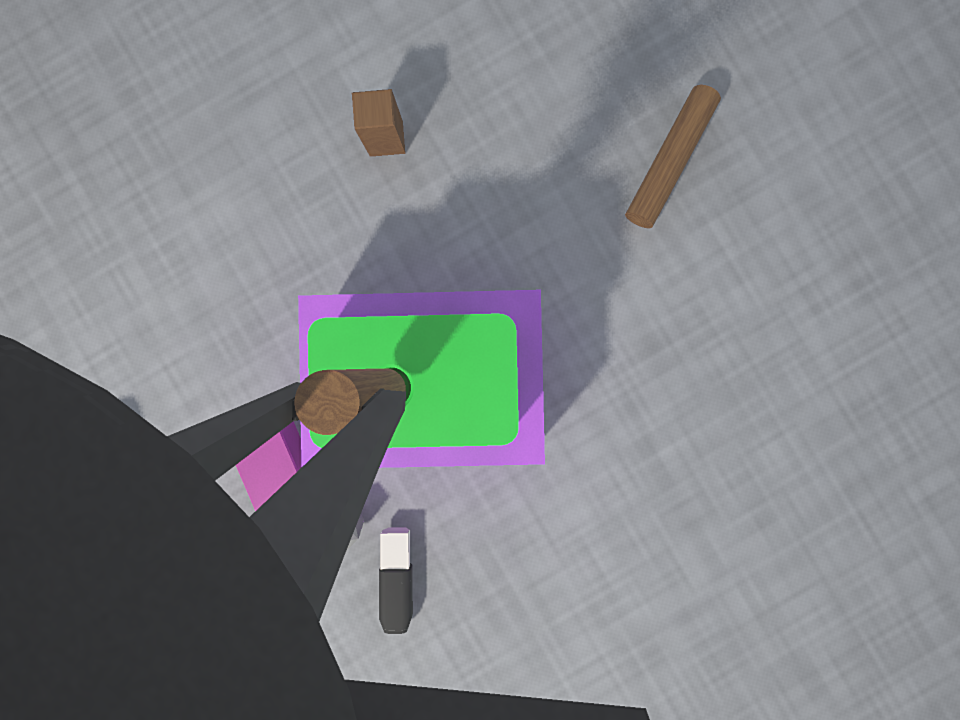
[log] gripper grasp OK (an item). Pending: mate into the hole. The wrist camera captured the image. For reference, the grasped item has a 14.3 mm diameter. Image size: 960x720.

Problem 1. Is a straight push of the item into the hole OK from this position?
Yes. It's lined up and straight, so push it straight in.
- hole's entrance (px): x=390, y=387
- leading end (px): x=384, y=389
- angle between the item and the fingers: 9 deg
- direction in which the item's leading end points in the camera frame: [0.02, 0.01, 1.00]
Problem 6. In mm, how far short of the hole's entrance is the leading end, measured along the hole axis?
Hard to tell from nearly end-on: probably 2 to 23 mm. A side view would settle it.
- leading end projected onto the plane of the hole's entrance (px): x=390, y=387
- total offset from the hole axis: 0.2 mm
